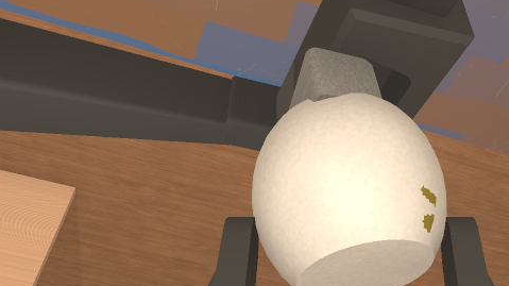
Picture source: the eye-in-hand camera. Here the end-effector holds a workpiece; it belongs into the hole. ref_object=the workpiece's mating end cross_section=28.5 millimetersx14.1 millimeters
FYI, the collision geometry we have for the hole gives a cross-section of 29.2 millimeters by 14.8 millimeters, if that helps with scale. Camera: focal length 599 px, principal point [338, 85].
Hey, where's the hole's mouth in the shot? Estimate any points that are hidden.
[359, 107]
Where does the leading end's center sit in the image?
[325, 94]
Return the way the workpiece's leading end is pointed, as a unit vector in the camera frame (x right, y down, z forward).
[-0.19, -0.76, 0.62]
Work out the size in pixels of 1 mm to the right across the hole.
4.7
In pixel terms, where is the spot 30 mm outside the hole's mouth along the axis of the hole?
[379, 237]
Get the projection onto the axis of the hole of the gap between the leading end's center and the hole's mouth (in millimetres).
1.0 mm
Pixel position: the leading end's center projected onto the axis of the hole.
[360, 111]
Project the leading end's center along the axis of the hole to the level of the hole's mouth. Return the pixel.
[325, 90]
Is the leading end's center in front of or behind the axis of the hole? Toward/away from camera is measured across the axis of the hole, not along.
in front
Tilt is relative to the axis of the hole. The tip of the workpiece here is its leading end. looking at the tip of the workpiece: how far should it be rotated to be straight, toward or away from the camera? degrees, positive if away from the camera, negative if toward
+2°
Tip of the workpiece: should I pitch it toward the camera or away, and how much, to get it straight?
Away, 2°
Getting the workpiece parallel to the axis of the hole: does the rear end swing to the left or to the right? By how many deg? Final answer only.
left, 5°
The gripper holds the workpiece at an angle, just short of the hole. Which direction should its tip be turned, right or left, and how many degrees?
Right, 5 degrees
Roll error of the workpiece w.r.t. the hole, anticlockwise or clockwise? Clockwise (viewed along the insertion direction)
anticlockwise
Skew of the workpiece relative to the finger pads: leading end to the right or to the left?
left
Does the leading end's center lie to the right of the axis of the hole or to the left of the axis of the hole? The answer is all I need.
left
